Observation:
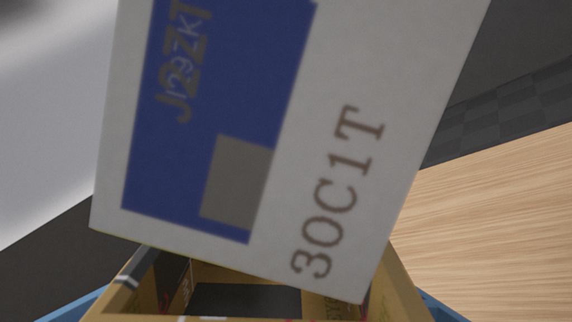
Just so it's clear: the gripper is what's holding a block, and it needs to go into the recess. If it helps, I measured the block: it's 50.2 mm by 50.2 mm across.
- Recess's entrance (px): (266, 233)
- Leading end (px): (248, 212)
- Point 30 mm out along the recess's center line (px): (266, 127)
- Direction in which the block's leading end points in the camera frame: [-0.28, 0.93, 0.25]
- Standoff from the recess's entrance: 8.1 mm
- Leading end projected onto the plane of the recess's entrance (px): (249, 239)
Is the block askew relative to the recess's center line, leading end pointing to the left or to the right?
Left
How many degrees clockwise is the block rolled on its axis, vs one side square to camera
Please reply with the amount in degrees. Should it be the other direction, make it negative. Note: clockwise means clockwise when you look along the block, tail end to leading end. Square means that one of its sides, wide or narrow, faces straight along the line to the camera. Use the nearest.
3
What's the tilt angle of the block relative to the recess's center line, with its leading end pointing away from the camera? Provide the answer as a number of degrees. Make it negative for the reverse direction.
-2
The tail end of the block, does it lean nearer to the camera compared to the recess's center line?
No
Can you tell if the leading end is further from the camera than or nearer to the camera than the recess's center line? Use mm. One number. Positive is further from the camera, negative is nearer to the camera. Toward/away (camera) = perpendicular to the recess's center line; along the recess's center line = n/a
-2.4
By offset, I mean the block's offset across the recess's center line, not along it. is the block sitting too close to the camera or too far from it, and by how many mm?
too close to the camera, 2.4 mm
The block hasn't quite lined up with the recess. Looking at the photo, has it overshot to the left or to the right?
It has overshot to the left.
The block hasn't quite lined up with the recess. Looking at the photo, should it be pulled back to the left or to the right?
It should be pulled back to the right.
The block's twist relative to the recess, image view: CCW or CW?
CW
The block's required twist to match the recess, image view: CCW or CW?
CCW
